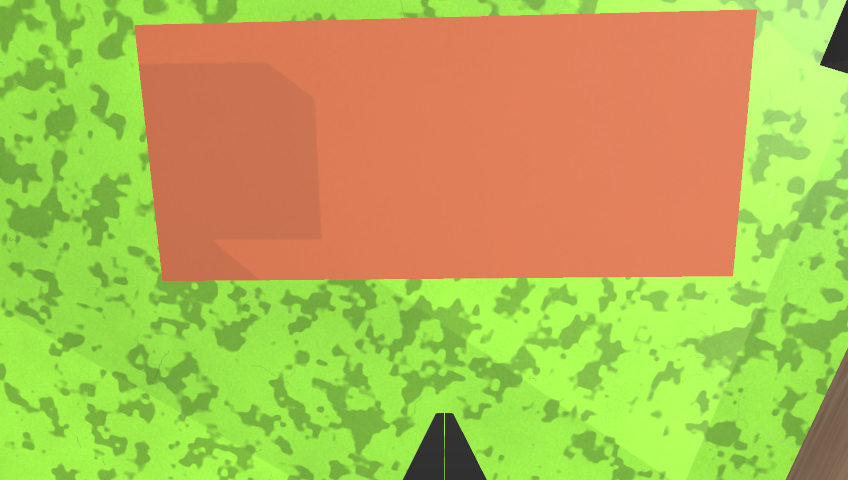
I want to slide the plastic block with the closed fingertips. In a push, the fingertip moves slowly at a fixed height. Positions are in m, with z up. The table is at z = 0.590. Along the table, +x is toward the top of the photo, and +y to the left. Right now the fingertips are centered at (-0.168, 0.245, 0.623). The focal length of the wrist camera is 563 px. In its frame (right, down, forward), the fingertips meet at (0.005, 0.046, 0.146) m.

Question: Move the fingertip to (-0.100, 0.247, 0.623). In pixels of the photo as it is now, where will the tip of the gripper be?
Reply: (440, 153)

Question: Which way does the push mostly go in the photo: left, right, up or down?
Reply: up

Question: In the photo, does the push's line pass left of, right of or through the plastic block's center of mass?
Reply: Through it

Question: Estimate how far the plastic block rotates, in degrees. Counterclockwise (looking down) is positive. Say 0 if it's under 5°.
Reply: 0
